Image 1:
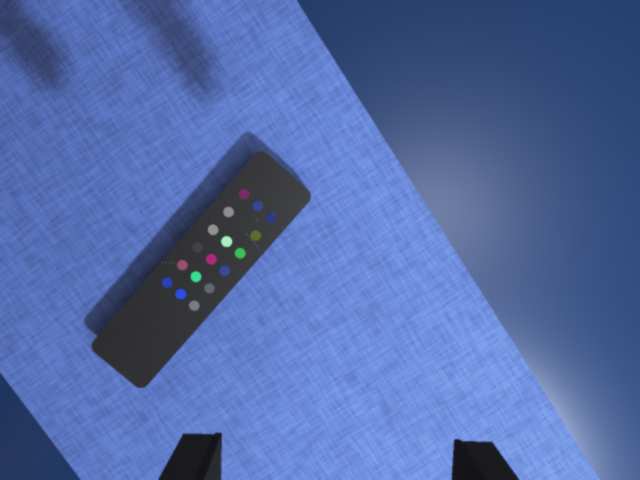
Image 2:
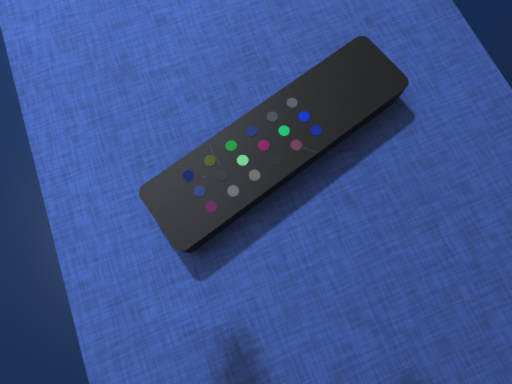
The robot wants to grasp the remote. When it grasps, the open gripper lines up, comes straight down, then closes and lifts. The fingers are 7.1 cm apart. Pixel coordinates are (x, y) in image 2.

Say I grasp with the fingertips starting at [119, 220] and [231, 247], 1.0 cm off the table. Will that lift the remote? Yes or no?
No
